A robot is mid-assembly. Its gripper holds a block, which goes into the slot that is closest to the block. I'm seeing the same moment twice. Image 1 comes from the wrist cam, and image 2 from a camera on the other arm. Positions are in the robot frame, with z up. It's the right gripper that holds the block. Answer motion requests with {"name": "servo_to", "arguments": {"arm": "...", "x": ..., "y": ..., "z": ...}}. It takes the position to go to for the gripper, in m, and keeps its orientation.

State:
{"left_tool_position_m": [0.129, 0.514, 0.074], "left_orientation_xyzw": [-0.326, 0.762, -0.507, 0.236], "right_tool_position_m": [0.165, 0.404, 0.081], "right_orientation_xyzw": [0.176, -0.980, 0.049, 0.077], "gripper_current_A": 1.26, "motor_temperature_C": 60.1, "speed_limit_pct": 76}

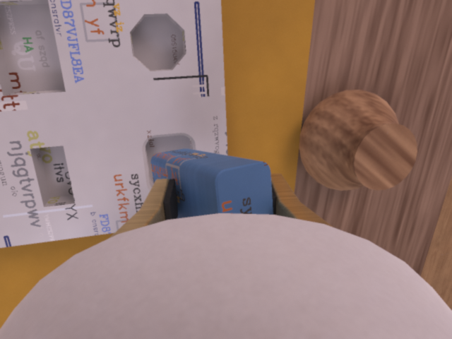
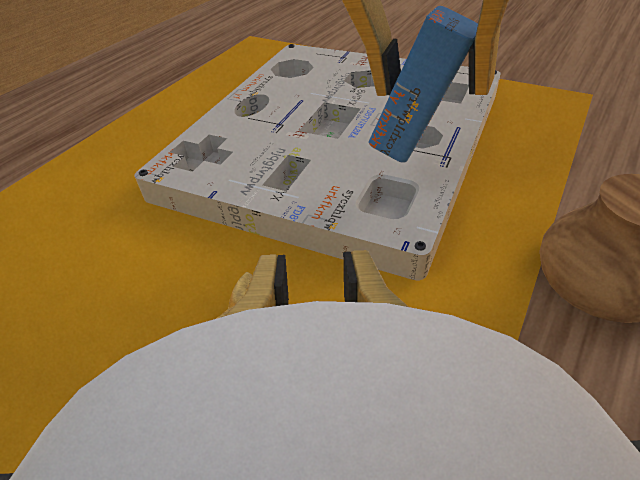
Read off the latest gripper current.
1.26 A
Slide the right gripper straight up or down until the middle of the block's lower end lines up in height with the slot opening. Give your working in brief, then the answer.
Now at [0.165, 0.404, 0.081]
Move by [0.000, 0.000, -0.031]
x: 0.165 + 0.000 = 0.165
y: 0.404 + 0.000 = 0.404
z: 0.081 - 0.031 = 0.050
Answer: {"name": "servo_to", "arguments": {"arm": "right", "x": 0.165, "y": 0.404, "z": 0.050}}
